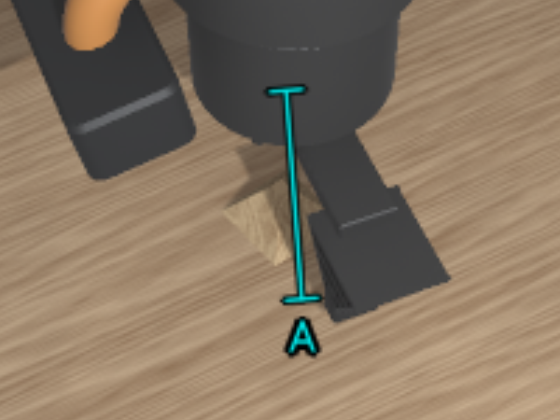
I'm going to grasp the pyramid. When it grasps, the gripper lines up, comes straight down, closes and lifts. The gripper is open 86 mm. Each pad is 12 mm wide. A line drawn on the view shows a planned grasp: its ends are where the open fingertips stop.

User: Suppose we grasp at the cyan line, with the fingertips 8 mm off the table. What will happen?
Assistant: It slips out of the fingers as they lift.
